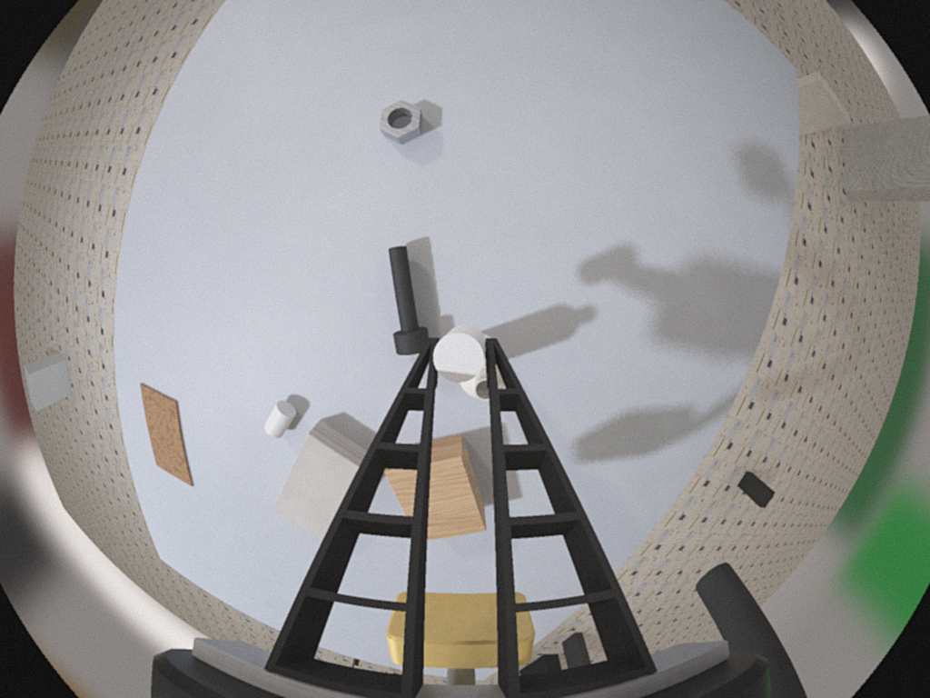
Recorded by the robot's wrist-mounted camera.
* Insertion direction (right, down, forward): [-0.01, -0.24, 0.97]
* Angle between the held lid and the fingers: 34 deg
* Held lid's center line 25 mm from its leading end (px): [458, 357]

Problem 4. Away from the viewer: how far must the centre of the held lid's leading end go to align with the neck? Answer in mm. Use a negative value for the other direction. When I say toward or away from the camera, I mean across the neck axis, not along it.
24.2

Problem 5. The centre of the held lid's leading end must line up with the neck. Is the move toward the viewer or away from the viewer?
Away
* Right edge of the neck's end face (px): [497, 388]
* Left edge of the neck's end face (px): [473, 391]

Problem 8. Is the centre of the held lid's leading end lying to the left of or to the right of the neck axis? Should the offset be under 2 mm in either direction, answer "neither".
Left

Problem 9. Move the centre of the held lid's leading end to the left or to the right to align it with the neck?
Right
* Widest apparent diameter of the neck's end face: 24 px
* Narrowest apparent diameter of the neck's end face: 23 px
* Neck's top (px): [485, 389]
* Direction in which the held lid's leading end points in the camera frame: [0.09, -0.18, 0.98]

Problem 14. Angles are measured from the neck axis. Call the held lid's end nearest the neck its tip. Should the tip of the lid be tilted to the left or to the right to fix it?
The tip should be tilted to the left.
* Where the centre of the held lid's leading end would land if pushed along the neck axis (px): [465, 340]
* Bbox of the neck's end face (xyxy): [473, 378, 497, 400]
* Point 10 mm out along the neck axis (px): [487, 398]
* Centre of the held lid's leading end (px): [465, 345]
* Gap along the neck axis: 7.7 mm
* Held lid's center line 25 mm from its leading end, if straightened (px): [465, 361]

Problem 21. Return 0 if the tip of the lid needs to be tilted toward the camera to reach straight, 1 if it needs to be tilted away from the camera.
0

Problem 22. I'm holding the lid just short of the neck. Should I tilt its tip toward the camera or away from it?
Toward the camera.
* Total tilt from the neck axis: 7 deg
